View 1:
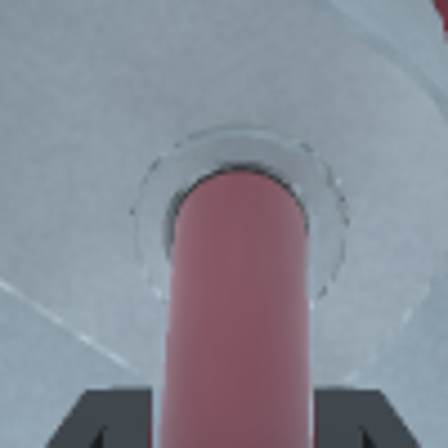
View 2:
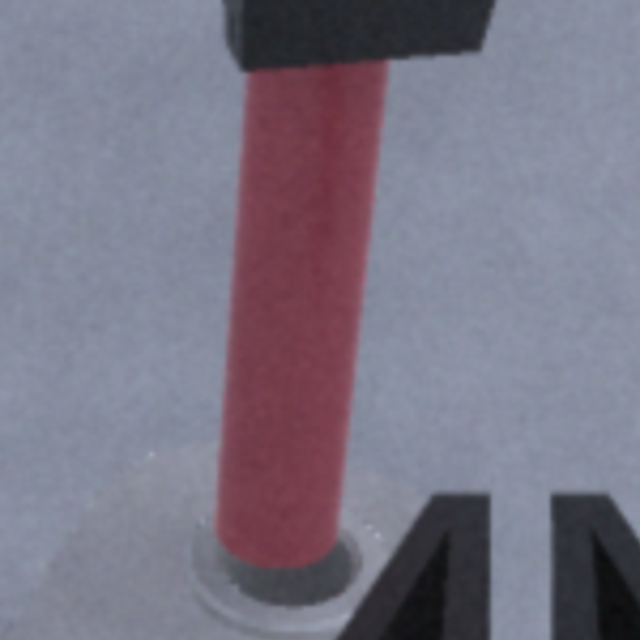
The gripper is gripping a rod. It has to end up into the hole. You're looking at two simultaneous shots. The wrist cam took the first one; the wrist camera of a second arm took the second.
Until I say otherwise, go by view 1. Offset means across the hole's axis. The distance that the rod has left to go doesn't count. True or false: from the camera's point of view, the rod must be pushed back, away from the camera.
True
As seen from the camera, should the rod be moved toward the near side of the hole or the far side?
far
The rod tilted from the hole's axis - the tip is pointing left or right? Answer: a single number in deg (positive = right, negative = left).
0
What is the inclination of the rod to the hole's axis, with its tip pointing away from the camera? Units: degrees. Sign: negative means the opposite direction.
0
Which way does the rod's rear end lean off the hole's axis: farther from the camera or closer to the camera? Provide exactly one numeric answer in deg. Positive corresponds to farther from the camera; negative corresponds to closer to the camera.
0
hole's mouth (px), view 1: (240, 234)
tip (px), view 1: (240, 234)
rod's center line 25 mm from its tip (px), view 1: (236, 395)
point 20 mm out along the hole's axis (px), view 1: (240, 355)
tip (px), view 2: (276, 526)
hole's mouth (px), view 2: (288, 556)
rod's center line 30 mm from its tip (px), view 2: (311, 138)
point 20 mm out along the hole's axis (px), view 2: (309, 312)
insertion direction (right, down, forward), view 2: [-0.12, 0.75, 0.66]
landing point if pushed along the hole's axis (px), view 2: (273, 558)
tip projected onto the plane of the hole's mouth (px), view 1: (240, 218)
